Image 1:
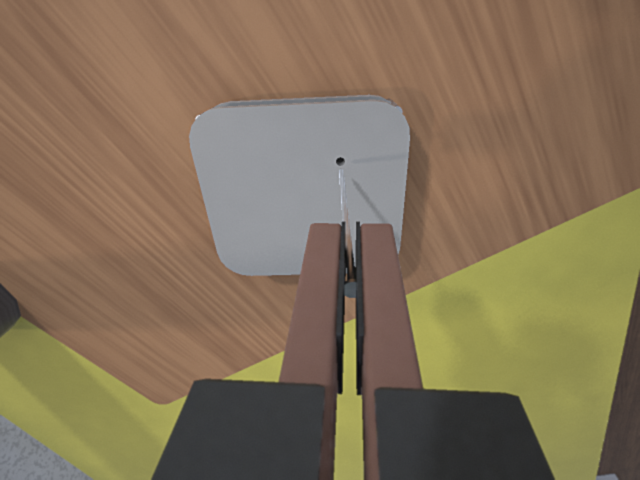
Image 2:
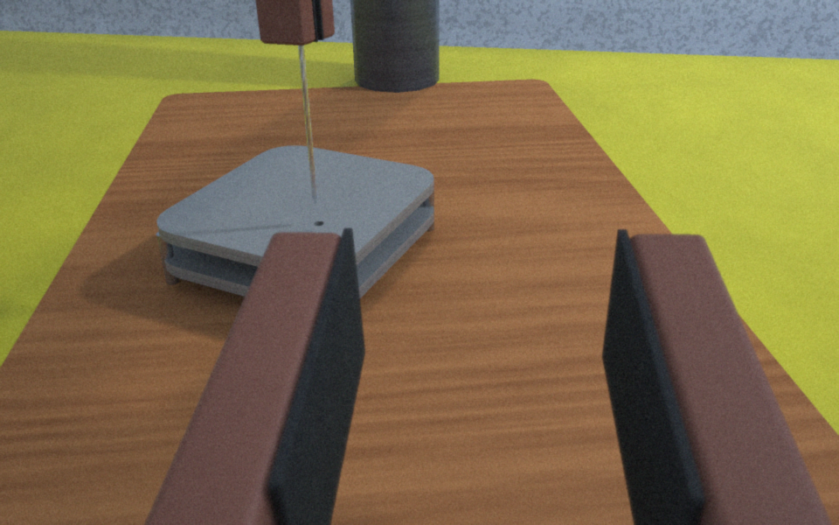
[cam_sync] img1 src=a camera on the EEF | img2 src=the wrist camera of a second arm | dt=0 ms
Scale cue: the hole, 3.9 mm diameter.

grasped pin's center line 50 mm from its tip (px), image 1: (346, 227)
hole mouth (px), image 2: (318, 223)
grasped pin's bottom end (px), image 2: (315, 205)
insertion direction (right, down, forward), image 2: [0.01, 0.86, 0.51]
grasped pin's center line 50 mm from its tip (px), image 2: (303, 71)
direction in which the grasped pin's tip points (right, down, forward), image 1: [0.01, -0.51, 0.86]
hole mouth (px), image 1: (340, 161)
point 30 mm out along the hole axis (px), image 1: (342, 188)
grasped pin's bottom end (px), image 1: (340, 168)
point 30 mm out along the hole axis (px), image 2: (312, 148)
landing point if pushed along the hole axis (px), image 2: (317, 223)
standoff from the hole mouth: 7.6 mm
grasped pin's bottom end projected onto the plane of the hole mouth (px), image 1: (340, 163)
